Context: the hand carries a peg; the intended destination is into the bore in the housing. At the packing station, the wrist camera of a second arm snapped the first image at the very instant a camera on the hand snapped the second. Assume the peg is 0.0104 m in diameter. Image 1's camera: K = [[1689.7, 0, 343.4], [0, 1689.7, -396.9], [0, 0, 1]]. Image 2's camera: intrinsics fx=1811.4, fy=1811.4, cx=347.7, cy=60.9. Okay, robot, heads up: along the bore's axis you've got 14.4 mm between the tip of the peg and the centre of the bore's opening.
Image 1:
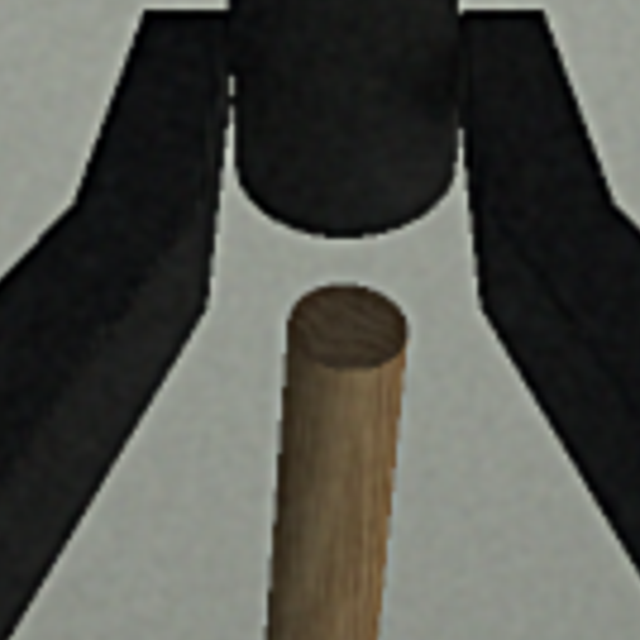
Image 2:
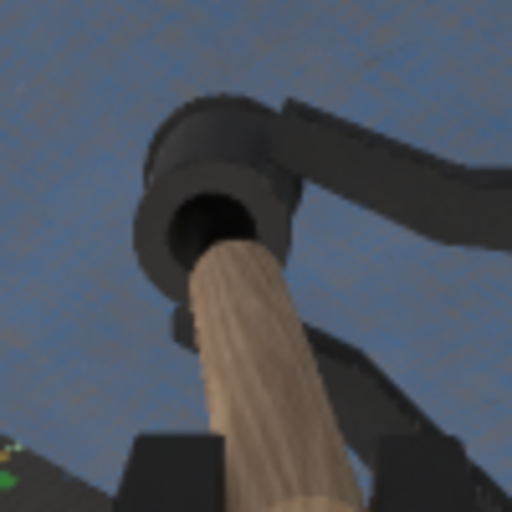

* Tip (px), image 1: (347, 326)
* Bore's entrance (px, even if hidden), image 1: (346, 161)
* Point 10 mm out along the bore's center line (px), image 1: (347, 252)
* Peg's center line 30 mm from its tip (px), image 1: (325, 592)
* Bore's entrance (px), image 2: (212, 236)
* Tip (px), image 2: (237, 286)
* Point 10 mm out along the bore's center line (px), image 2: (207, 259)
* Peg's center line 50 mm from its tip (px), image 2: (275, 437)
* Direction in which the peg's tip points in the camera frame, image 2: [-0.12, -0.13, 0.98]
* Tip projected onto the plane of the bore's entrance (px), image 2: (242, 250)
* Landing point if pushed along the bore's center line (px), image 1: (345, 194)

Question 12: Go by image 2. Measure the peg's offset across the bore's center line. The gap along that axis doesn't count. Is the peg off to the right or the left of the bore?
It's off to the right.

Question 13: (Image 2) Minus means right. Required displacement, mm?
3.8 mm

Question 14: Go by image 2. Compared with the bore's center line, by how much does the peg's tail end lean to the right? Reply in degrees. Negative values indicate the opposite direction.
6

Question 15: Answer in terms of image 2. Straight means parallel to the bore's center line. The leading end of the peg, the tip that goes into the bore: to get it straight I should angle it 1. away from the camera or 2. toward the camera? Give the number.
2

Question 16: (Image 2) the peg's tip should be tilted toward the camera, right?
yes

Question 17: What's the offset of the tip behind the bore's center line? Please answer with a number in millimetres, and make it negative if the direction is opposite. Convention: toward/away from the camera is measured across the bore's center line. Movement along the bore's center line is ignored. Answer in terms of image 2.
1.2

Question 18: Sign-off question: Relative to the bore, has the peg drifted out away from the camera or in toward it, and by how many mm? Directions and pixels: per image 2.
Out away from the camera, 1.2 mm
